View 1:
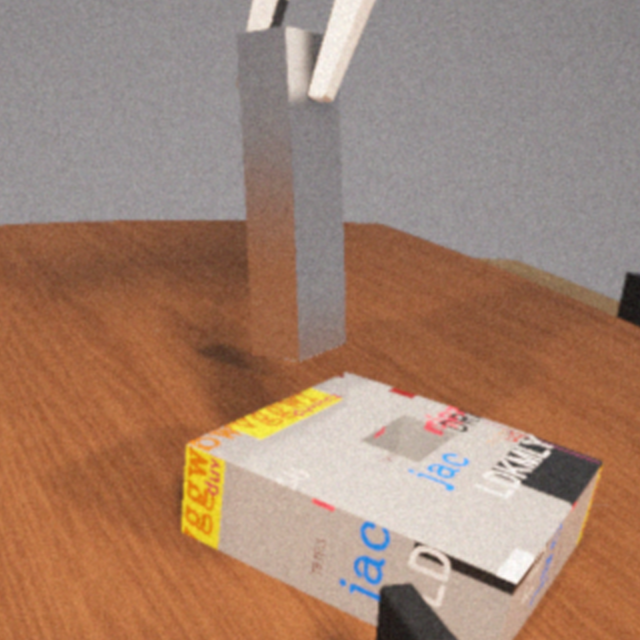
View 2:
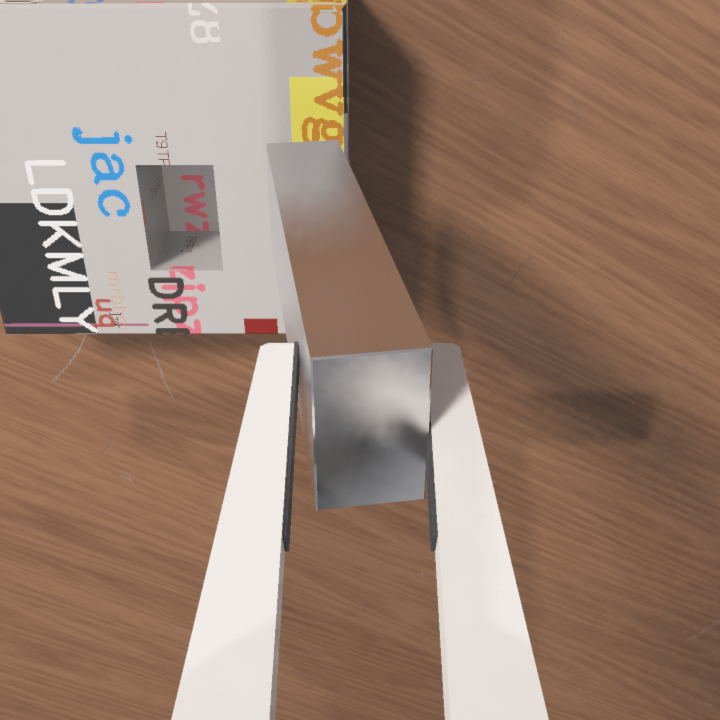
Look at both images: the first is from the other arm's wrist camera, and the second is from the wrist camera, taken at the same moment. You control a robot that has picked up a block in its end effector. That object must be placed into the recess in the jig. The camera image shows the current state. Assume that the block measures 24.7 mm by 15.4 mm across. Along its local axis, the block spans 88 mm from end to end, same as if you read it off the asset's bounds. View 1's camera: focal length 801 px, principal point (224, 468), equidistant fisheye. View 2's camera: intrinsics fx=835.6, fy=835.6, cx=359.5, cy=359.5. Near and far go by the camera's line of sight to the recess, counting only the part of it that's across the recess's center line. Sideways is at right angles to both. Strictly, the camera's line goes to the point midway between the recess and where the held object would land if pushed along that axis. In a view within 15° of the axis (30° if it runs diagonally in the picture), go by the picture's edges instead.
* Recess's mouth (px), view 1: (410, 437)
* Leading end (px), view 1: (300, 349)
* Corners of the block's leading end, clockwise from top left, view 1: (252, 355), (301, 338), (345, 343), (299, 361)
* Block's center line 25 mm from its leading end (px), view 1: (297, 261)
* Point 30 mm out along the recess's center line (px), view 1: (428, 338)
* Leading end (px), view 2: (304, 196)
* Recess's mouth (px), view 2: (180, 219)
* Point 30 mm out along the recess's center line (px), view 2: (155, 272)
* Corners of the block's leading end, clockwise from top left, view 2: (265, 143), (337, 139), (339, 246), (272, 250)
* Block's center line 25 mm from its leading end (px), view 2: (316, 242)
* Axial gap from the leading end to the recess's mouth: 20.4 mm
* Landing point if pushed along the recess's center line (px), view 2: (308, 166)
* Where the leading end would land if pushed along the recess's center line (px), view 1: (292, 415)

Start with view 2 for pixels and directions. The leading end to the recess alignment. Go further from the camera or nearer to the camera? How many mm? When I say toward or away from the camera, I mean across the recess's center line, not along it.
24.5 mm further

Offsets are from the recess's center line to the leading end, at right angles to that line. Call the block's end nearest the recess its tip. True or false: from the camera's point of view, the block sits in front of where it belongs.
True

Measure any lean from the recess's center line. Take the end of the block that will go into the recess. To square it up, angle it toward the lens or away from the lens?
Toward the lens

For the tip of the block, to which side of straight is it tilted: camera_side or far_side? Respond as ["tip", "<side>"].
["tip", "far_side"]

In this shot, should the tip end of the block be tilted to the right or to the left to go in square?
It should be tilted to the right.

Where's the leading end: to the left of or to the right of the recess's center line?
Right

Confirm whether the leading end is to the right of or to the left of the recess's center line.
Right

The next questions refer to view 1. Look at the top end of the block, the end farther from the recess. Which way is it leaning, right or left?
Left
